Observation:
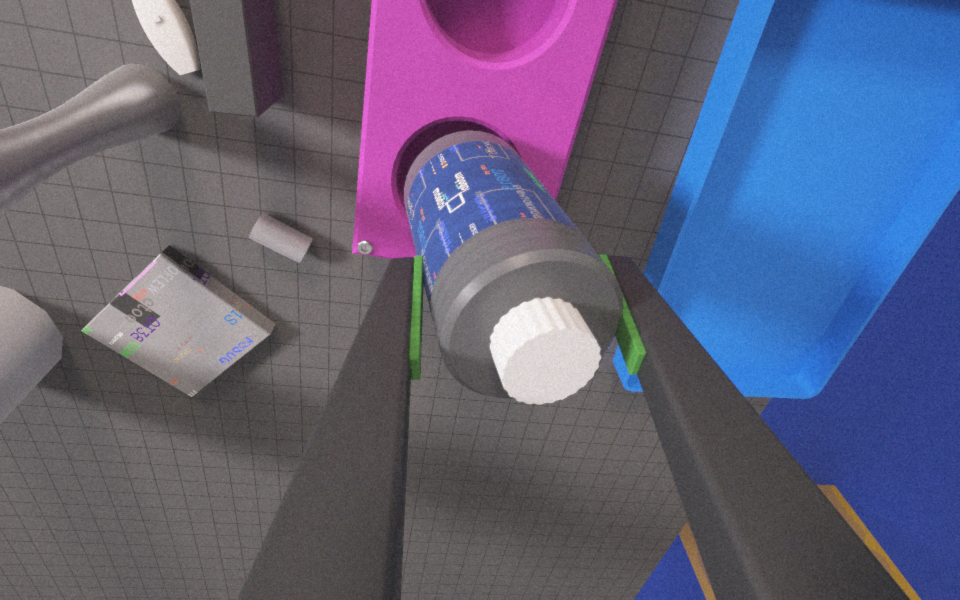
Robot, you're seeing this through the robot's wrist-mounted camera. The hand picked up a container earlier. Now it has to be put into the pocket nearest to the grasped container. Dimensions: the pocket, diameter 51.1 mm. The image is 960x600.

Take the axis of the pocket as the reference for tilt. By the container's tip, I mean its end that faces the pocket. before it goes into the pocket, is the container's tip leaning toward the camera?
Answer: yes
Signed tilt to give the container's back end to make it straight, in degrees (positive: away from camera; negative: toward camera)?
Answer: -4°
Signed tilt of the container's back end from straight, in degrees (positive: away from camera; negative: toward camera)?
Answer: +4°
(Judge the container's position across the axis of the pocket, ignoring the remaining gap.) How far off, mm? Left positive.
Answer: -2.5 mm
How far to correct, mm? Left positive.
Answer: 2.5 mm
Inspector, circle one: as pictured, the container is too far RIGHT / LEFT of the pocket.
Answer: Right
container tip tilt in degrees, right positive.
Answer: -9
